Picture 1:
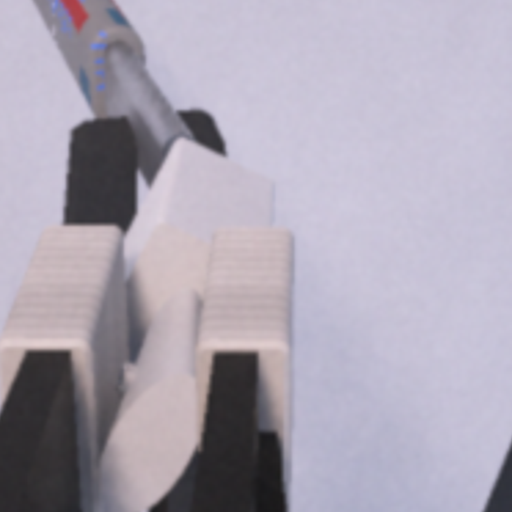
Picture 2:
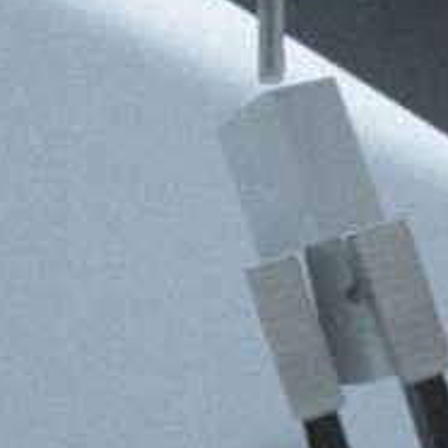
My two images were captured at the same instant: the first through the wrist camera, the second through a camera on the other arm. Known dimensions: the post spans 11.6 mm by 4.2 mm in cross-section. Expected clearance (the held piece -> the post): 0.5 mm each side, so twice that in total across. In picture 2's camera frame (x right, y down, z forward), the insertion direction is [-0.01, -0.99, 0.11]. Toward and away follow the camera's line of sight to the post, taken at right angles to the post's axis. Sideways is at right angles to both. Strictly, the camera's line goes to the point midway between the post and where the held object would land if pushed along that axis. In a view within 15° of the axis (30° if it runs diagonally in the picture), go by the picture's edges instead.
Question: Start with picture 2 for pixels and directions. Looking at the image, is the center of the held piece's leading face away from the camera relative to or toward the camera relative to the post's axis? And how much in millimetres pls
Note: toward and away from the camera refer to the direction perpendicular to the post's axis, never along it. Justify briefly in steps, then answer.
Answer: Picture 2: leading end at (273, 103), post at (271, 77)
Picture 1: leading end at (190, 229), post at (181, 181)
Let g be the gap along the axis, d the offset away from picture 2's camera, and s the offset to the right in picture 2
s ≈ 0.2 mm
In picture 2 it looks 4.0 mm out along the axis: 0.98 g + 0.22 d = 4.0
In picture 1 it looks 5.2 mm out along the axis: 0.44 g - 0.8 d - 0.41 s = 5.2
Solving: g = 5.0 mm, d = -3.9 mm
Final answer: Toward, 3.9 mm

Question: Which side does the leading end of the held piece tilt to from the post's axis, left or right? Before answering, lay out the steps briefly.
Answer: Leading end at (273, 103)
30 mm back along its center line: (337, 291)
If it were straight, that would be at (274, 301)
The difference has a component of 62.3 px right
At about 6.7 px/mm, that's 62.3 / 6.7 = 9.3 mm
Its tail end leans asin(9.3 / 30) = 18° that way, so its leading end points left
Final answer: Left

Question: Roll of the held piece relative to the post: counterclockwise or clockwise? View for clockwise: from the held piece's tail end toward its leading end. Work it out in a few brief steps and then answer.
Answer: Across its leading end, its midline runs from (238, 111) to (306, 95)
Matched to the post, that would run from (235, 115) to (311, 90)
So it's rolled about 27° clockwise
Final answer: Clockwise

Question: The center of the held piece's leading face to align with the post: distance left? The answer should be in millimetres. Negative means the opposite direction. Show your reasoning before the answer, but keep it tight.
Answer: Leading end at (273, 103), post at (271, 77)
Gap along the axis ≈ 4.9 mm
Pushed straight on, it lands at (272, 71)
Its miss has a component of 1.3 px right
Scale that way ≈ 6.43 px/mm
Offset = 1.3 / 6.43 = 0.2 mm
Final answer: 0.2

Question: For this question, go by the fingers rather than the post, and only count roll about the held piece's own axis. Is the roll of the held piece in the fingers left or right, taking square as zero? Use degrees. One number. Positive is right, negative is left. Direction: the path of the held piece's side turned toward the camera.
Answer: 27
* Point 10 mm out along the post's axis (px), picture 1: (202, 215)
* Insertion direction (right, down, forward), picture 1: [-0.33, -0.38, 0.87]
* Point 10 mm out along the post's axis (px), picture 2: (272, 139)
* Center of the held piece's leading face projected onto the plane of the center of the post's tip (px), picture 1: (180, 212)
